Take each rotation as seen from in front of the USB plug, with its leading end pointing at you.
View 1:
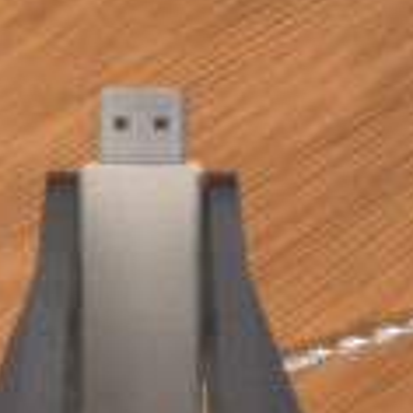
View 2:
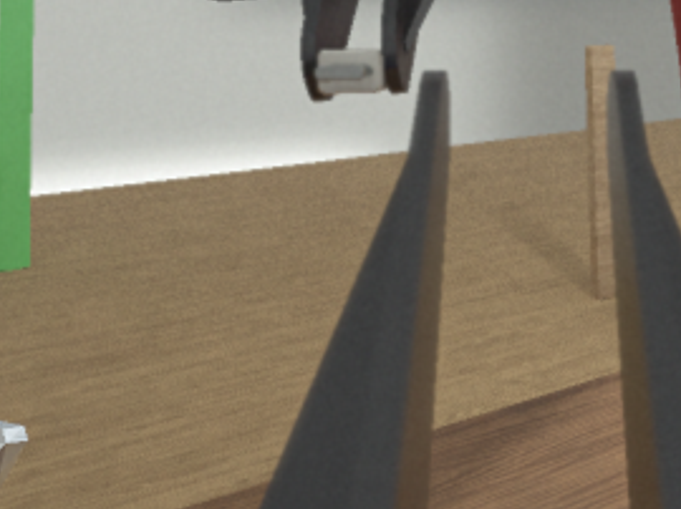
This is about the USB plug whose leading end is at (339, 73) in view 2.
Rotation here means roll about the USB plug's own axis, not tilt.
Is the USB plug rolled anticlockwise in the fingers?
no
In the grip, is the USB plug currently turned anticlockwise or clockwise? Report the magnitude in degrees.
4.2° clockwise
